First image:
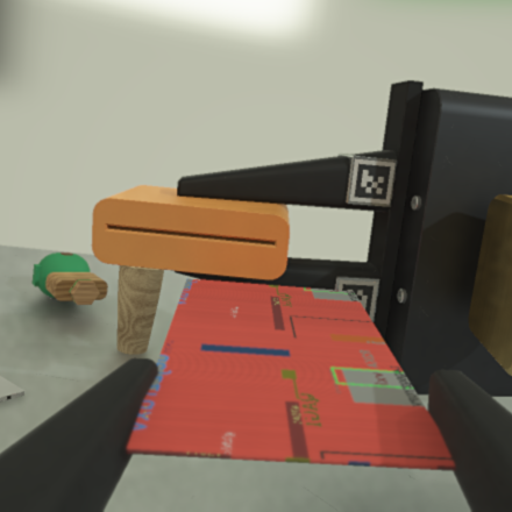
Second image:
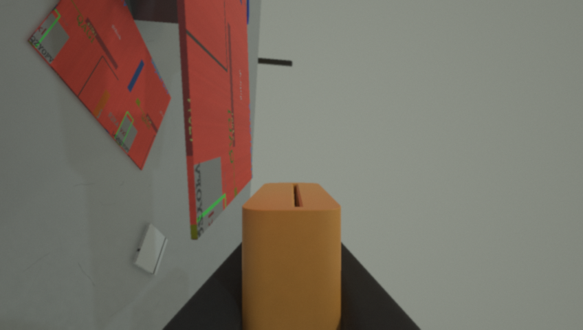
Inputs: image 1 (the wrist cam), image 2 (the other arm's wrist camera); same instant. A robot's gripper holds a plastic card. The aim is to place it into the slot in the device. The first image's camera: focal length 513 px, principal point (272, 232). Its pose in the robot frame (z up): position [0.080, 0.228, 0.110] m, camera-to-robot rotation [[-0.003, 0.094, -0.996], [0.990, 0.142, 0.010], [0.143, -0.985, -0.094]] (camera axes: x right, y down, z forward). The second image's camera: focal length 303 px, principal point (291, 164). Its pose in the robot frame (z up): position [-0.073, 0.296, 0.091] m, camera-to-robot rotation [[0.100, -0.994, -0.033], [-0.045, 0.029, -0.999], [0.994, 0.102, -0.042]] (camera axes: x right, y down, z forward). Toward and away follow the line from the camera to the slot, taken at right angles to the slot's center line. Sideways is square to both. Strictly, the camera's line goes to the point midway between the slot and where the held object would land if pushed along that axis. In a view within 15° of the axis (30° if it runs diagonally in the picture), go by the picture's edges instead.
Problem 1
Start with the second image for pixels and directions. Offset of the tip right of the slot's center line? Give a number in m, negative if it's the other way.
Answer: -0.0154
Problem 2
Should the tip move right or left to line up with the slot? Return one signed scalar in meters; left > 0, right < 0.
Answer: -0.0154
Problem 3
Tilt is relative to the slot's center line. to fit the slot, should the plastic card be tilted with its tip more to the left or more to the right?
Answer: left
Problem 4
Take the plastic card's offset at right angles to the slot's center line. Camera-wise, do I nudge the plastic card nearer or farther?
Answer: farther
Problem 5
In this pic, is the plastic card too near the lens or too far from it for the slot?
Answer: Too near
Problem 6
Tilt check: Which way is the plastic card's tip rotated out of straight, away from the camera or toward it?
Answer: The tip is rotated 4° away from the camera.
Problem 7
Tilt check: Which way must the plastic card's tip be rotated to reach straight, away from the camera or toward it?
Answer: The tip must be rotated 4° toward the camera.
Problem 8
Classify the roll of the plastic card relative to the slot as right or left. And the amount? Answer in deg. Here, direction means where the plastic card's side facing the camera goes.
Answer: 0°
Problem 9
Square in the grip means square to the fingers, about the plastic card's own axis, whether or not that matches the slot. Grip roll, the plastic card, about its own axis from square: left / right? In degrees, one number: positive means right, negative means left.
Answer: -5
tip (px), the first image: (271, 286)
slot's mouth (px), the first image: (190, 235)
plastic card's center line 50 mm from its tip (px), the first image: (282, 357)
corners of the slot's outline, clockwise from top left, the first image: (110, 225), (271, 241), (271, 245), (109, 229)
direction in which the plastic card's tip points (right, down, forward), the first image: [-0.05, -0.22, 0.97]
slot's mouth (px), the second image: (295, 191)
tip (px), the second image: (234, 196)
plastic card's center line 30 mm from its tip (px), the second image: (228, 52)
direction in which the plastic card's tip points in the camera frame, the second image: [0.02, 0.99, 0.10]
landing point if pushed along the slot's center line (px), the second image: (234, 206)
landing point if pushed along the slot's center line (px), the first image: (271, 284)
